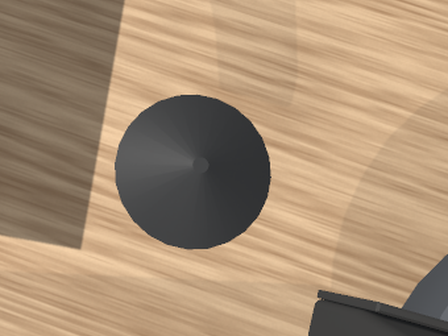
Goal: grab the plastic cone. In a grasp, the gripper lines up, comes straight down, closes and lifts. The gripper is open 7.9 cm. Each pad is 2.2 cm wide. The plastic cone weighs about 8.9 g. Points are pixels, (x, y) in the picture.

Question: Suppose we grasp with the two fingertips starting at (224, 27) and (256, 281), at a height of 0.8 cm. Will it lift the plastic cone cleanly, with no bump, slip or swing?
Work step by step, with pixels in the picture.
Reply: Way in: clear.
The fingers overlap it by 0.6 cm from their tips.
They meet a corner or a slope.
That's too steep for friction to hold.
Answer: No
